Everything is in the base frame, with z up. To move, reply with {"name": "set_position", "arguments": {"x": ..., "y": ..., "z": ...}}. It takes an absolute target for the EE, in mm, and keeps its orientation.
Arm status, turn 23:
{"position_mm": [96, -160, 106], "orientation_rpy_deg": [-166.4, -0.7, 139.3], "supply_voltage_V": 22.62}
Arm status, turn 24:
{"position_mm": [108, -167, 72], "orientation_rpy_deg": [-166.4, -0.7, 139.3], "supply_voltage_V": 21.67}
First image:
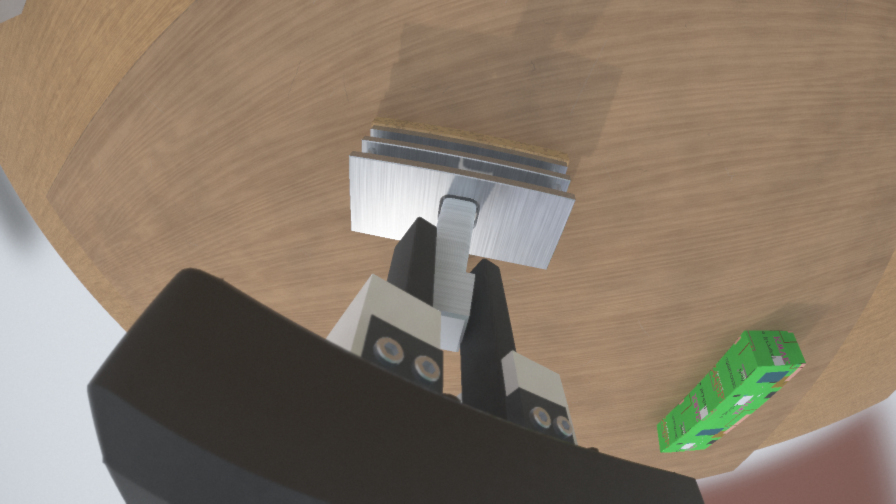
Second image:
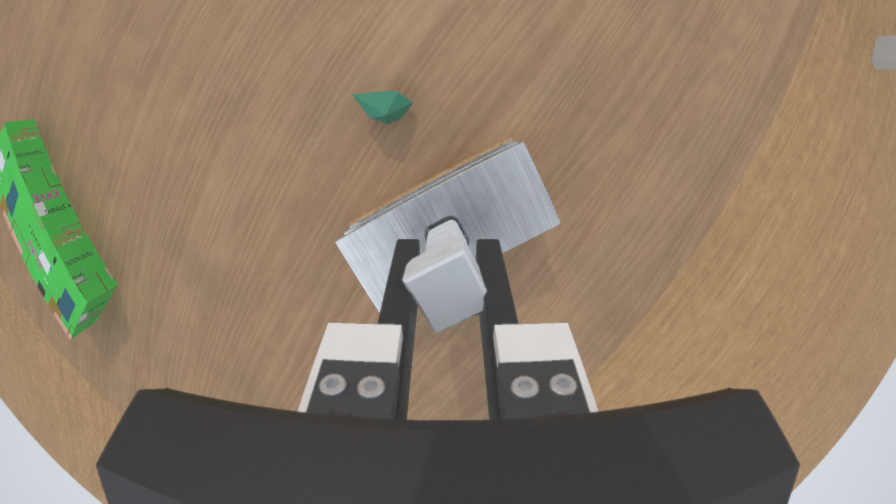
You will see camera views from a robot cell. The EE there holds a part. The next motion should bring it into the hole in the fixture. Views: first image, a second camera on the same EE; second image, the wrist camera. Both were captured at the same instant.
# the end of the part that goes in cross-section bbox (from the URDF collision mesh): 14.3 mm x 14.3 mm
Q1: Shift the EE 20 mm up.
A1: {"name": "set_position", "arguments": {"x": 108, "y": -167, "z": 92}}
